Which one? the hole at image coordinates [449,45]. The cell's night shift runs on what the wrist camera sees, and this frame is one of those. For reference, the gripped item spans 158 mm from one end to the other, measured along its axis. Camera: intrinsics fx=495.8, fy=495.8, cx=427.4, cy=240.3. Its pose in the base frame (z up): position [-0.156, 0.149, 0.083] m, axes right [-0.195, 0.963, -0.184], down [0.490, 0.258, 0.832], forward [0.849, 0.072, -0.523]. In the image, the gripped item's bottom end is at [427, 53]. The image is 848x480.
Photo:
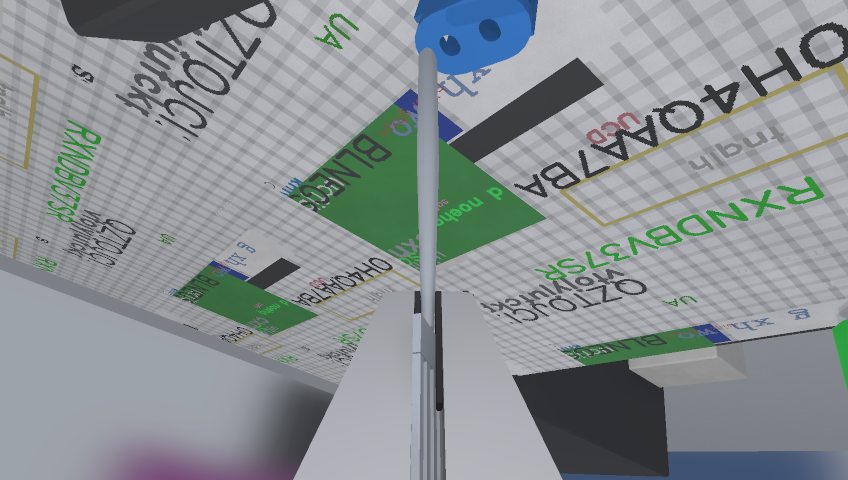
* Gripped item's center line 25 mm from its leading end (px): [427, 93]
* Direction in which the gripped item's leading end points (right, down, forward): [0.00, -0.82, 0.58]
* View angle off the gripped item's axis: 33.9°
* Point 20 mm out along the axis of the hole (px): [442, 75]
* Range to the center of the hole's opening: 23.4 cm
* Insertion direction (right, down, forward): [0.18, -0.83, 0.52]
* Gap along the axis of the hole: 21.1 mm
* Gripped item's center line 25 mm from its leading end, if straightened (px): [415, 95]
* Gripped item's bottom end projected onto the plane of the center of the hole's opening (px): [437, 21]
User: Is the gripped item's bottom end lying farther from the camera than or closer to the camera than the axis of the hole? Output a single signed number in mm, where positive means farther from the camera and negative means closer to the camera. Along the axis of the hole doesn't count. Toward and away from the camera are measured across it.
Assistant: -9.5
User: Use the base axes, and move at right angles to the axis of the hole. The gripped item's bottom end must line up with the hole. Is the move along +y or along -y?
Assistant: +y
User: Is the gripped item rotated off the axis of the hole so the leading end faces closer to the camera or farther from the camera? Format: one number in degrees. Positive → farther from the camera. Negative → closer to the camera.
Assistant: 5.4
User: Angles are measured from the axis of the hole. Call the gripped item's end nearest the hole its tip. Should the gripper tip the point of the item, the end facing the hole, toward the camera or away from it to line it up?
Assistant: Toward the camera
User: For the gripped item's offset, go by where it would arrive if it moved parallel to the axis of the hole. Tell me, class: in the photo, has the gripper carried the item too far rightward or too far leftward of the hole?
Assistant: It has carried it too far leftward.
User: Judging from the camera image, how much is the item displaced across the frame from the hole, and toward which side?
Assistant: 8.0 mm toward the left
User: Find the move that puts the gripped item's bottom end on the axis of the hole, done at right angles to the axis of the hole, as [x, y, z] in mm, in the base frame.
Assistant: [9.6, 7.9, 0.0]
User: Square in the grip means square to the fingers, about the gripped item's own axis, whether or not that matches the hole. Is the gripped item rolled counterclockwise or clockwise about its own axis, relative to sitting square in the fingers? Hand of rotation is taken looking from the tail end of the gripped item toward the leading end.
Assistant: Counterclockwise
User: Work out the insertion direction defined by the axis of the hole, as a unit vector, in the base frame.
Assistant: [0.00, 0.00, -1.00]
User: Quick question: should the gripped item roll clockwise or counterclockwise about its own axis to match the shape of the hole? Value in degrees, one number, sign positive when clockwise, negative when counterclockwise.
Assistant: -13.3
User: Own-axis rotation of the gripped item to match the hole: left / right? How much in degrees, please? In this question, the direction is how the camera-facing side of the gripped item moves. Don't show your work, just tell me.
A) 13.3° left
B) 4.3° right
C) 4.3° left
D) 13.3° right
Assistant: A
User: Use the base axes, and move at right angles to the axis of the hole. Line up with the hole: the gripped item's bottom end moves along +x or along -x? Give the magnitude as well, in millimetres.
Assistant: 9.6 mm +x
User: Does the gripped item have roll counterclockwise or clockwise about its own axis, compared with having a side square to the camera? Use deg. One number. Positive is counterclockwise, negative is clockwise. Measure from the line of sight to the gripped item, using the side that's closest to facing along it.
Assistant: 16.7
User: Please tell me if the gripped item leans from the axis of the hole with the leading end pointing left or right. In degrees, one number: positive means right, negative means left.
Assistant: -9.7
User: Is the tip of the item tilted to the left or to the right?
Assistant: The tip is tilted to the left.
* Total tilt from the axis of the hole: 11.1°
